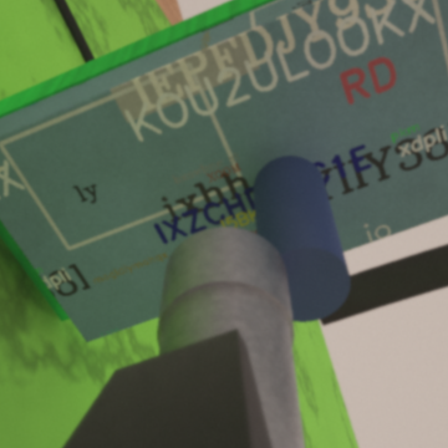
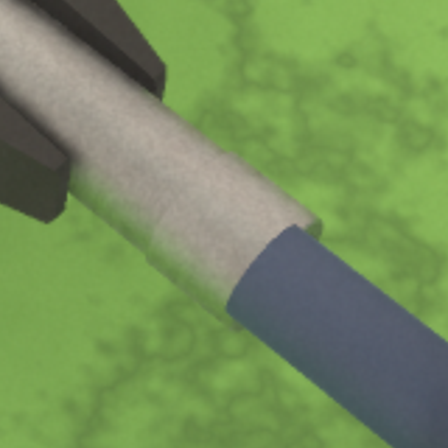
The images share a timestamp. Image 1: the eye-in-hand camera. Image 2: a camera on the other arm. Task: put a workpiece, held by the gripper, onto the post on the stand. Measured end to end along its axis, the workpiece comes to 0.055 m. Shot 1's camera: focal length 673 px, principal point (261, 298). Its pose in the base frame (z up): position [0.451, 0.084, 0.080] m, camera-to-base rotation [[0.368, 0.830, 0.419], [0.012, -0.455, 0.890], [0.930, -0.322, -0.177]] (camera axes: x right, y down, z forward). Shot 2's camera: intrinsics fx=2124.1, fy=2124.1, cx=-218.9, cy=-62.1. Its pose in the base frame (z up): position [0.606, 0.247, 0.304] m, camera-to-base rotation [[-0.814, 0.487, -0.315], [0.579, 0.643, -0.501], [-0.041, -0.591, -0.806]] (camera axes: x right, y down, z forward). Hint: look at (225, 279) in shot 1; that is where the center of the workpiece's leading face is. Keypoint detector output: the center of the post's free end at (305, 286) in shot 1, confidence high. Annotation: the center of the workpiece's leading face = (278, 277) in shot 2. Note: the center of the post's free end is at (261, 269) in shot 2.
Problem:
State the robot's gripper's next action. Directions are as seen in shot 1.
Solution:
Shift the workpiece 12 mm right and 3 mm away from the camera. Then push it straight on.
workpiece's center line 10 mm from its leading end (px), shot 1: (226, 319)
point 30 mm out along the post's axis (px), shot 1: (330, 429)
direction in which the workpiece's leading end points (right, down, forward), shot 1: [-0.04, -0.57, 0.82]
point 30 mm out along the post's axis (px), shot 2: (76, 121)
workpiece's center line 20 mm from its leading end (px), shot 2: (157, 181)
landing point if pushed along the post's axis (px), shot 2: (279, 278)
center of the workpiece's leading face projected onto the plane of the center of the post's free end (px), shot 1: (225, 278)
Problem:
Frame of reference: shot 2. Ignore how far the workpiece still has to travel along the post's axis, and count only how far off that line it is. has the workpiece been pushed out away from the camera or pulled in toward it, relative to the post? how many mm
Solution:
pushed out away from the camera, 12 mm
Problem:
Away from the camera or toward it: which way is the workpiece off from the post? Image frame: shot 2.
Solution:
away
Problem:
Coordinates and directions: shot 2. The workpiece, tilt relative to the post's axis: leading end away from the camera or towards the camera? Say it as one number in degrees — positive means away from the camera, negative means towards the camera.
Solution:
0
